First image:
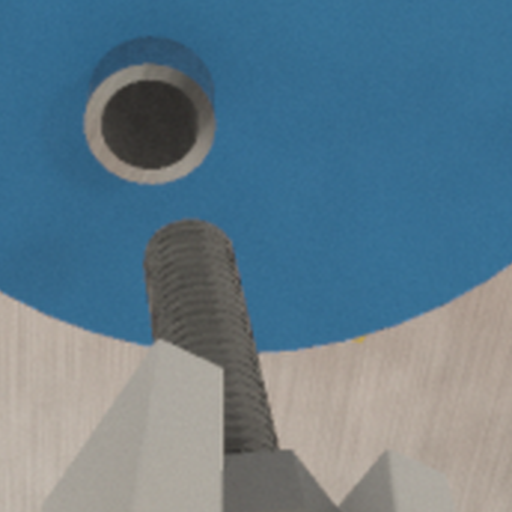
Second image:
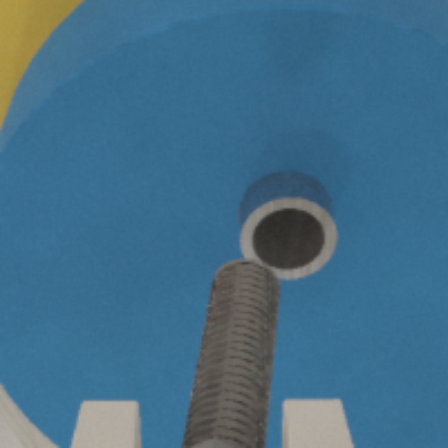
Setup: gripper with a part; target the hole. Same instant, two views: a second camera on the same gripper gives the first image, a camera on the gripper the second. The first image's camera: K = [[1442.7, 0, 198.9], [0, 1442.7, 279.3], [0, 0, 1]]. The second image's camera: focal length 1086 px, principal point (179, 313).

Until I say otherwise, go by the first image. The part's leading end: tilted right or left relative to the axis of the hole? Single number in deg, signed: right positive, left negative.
-5.8
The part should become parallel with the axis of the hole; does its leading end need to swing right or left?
right
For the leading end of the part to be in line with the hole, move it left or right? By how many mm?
4.6 mm left
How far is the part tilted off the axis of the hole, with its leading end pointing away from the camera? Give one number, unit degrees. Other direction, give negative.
-3.0
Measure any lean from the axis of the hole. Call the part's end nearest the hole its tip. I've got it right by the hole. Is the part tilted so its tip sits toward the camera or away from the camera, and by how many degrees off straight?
Tip toward the camera, 3.0°
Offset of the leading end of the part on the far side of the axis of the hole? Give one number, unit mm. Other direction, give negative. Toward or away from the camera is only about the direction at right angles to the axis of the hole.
+6.8
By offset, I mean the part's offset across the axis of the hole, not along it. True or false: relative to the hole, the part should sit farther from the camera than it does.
False
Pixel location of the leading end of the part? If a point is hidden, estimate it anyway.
(188, 255)
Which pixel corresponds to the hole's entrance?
(150, 125)
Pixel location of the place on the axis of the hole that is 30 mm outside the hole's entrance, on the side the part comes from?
(143, 254)
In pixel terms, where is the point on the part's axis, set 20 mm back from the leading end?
(208, 368)
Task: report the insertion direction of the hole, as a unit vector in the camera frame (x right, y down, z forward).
[-0.01, -0.51, 0.86]
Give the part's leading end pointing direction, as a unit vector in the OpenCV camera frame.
[-0.11, -0.56, 0.82]
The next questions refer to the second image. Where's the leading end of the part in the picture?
(246, 285)
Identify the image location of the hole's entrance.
(288, 239)
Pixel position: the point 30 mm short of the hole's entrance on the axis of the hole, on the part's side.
(302, 359)
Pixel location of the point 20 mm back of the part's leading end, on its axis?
(233, 375)
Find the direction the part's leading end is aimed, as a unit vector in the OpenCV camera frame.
[0.13, -0.59, 0.80]
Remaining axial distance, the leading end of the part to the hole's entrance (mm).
18.1 mm
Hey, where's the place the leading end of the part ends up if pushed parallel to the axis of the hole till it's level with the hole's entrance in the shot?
(242, 219)
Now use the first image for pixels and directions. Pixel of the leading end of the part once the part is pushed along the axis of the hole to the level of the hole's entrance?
(187, 179)
